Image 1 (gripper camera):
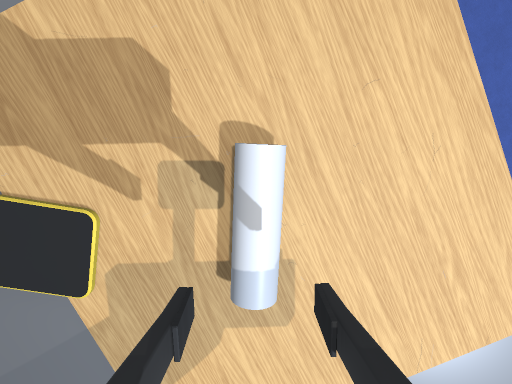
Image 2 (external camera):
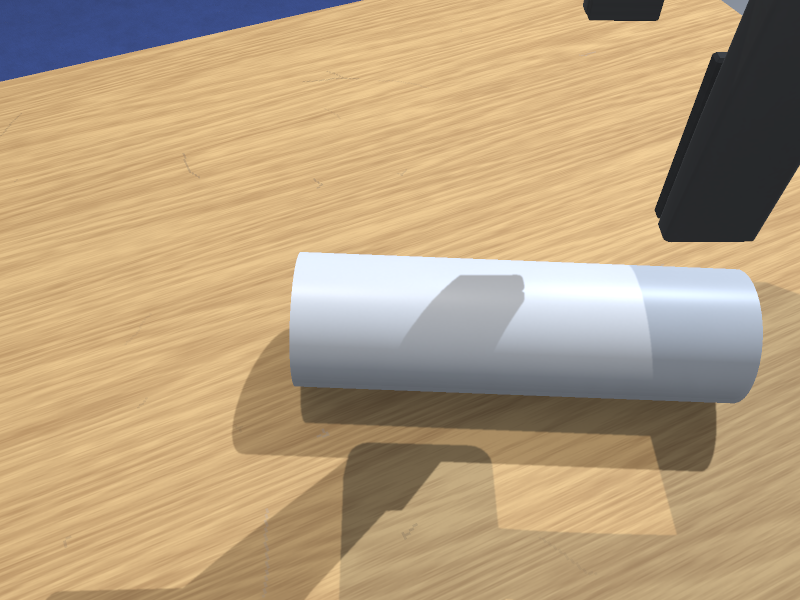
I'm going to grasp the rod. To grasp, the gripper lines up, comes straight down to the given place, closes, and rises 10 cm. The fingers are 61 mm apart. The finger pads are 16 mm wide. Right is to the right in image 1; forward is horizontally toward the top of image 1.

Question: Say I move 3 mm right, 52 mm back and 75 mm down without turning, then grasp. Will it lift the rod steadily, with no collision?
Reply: No

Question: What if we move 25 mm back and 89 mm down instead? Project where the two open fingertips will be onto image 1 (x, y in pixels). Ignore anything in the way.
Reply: [216, 270] and [290, 268]

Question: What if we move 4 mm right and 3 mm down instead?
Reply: [202, 297] and [320, 294]

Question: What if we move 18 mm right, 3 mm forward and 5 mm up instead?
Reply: [228, 300] and [352, 296]

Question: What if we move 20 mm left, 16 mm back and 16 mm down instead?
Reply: [164, 312] and [272, 309]

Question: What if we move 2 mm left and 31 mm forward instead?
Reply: [186, 242] and [311, 238]

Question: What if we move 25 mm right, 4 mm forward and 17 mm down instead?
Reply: [243, 278] and [351, 275]

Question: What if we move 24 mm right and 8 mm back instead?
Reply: [241, 314] and [359, 311]

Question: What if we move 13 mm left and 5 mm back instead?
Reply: [168, 311] and [288, 307]
